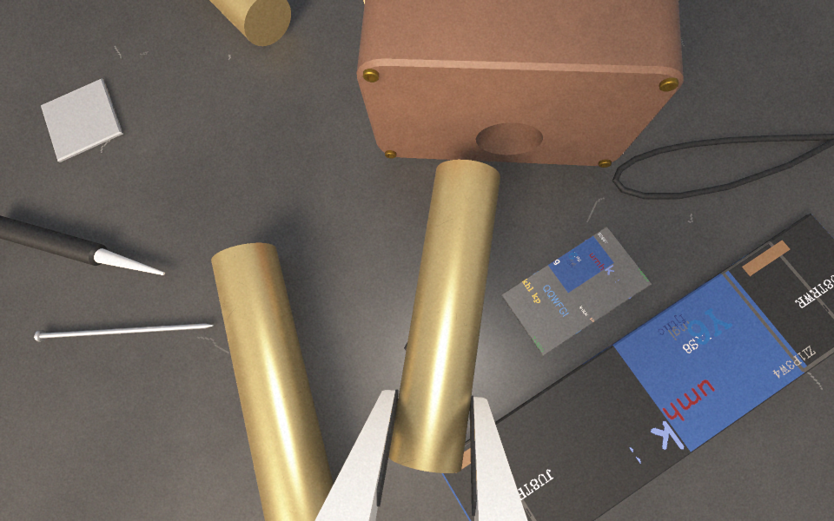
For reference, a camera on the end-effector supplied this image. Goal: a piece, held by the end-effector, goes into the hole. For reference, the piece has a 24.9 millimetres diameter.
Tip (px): x=467, y=174
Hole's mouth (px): x=508, y=139
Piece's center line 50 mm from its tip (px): x=448, y=301
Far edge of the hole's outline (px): x=506, y=154
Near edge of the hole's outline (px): x=511, y=122
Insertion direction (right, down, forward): [0.07, -0.97, 0.22]
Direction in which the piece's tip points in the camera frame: [0.16, -0.96, 0.21]
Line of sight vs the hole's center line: 62°
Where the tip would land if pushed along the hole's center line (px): x=469, y=140
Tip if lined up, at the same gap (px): x=507, y=174
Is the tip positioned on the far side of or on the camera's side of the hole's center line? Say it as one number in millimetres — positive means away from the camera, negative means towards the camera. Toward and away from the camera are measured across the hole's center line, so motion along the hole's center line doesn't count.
+0.2
